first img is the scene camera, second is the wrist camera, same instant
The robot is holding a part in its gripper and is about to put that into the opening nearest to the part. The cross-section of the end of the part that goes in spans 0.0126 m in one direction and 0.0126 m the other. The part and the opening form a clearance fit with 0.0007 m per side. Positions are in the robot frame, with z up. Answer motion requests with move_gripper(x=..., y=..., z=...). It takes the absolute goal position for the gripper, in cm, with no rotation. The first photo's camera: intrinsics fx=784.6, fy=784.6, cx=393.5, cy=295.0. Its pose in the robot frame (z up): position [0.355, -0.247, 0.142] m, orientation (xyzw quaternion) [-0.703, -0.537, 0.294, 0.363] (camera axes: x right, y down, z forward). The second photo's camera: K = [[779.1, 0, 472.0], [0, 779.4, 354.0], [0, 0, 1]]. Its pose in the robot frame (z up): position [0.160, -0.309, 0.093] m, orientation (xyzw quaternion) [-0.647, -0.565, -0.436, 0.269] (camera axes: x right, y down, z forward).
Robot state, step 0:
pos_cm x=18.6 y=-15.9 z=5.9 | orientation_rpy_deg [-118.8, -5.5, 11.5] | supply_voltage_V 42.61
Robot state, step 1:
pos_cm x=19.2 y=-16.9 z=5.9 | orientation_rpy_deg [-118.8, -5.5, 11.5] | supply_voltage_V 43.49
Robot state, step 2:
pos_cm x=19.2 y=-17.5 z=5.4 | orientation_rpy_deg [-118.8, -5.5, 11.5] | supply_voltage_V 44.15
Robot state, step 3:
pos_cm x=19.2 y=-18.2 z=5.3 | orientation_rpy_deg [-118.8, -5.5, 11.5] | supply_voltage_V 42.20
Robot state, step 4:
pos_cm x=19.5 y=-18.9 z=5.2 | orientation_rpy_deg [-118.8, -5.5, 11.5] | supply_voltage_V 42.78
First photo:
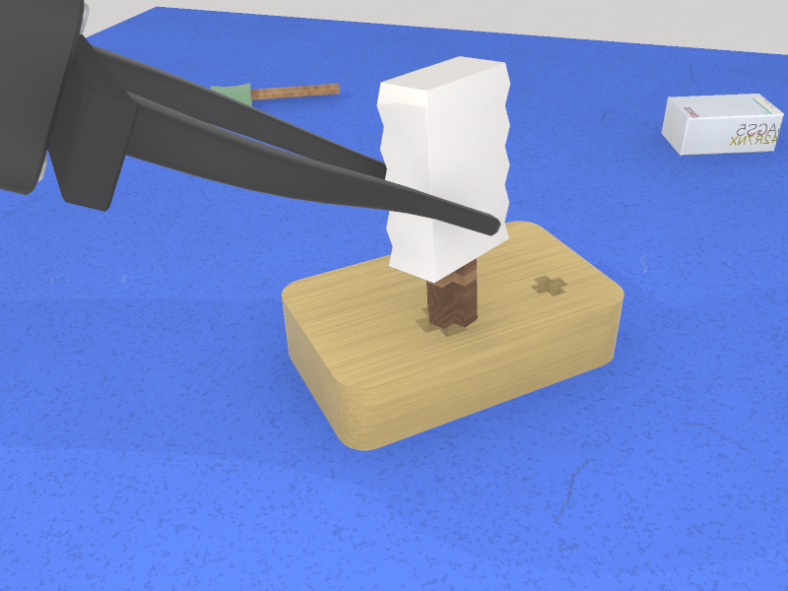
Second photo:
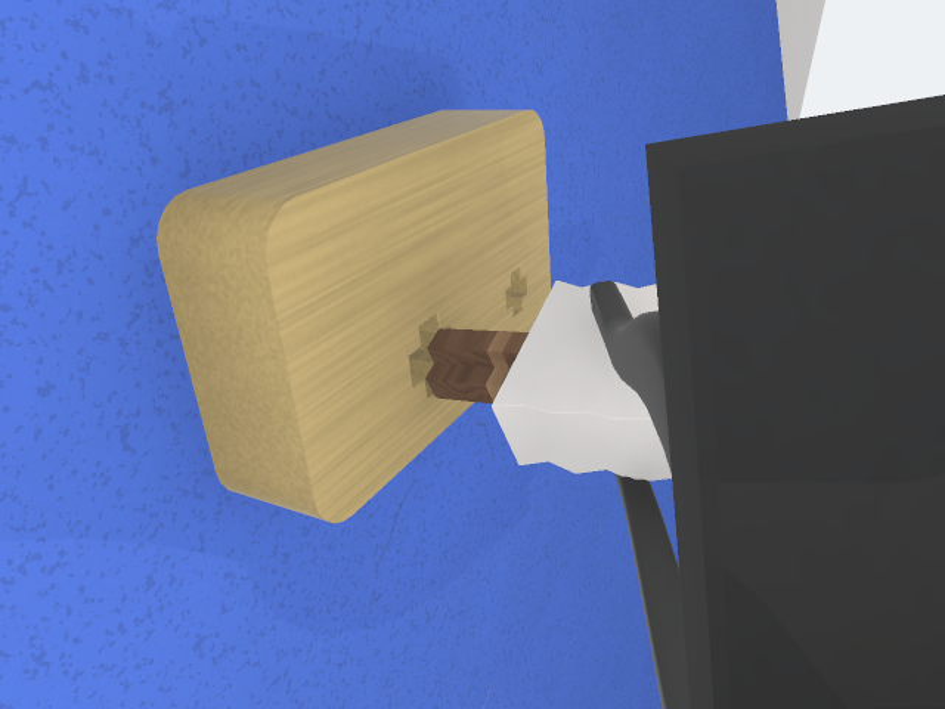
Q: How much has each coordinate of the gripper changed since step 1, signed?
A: x=0.3 y=-2.0 z=-0.7
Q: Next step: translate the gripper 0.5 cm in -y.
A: move_gripper(x=19.5, y=-19.4, z=5.2)
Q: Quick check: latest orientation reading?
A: [-118.8, -5.5, 11.5]
